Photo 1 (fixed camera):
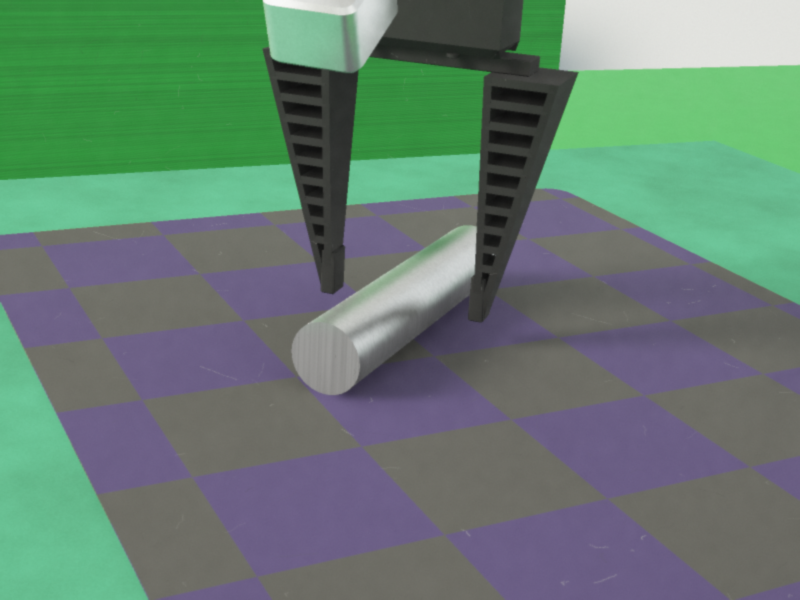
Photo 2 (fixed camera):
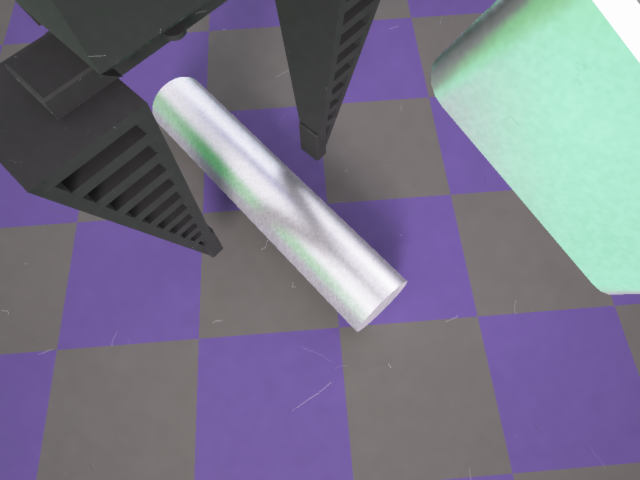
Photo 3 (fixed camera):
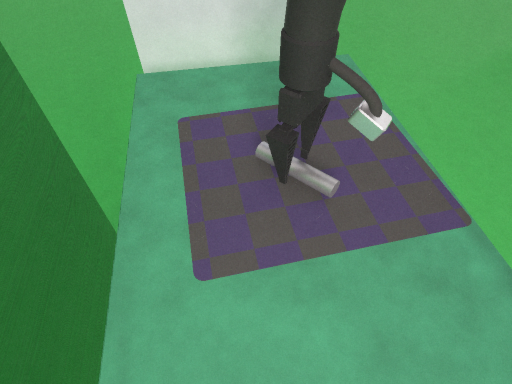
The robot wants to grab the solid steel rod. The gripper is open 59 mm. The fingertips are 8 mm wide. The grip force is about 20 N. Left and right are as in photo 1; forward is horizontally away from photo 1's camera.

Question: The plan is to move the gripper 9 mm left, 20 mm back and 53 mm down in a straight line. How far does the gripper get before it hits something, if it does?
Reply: About 15 mm
